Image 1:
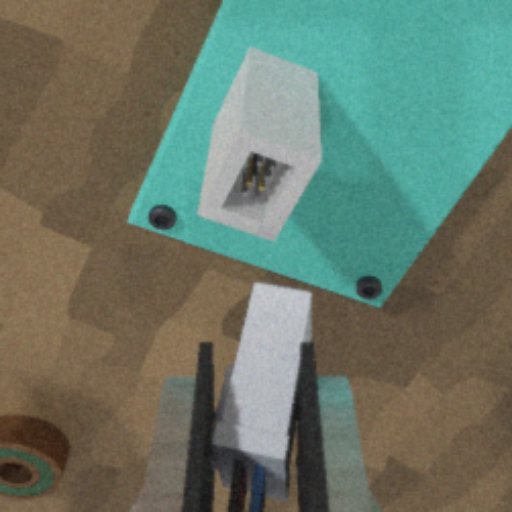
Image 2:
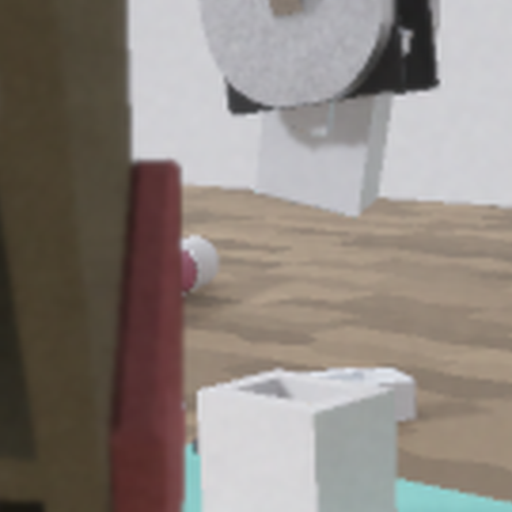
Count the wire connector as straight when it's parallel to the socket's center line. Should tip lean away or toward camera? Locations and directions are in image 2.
toward

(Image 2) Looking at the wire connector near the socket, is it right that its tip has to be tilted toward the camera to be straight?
Yes

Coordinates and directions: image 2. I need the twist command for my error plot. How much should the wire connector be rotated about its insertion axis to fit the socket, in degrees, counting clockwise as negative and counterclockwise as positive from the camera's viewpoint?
-23.4°

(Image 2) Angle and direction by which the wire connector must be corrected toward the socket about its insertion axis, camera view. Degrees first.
23.4° clockwise

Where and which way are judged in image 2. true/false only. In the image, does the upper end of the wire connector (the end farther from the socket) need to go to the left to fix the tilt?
true

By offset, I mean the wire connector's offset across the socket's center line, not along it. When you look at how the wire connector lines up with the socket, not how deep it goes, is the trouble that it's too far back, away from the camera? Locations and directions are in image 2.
Yes

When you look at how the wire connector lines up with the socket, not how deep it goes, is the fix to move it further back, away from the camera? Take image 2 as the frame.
No

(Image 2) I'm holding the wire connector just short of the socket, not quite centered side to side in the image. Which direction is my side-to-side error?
Rightward.

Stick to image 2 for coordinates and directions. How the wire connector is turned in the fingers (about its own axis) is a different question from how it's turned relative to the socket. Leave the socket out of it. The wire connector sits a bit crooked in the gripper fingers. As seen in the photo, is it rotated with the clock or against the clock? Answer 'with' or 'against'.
against
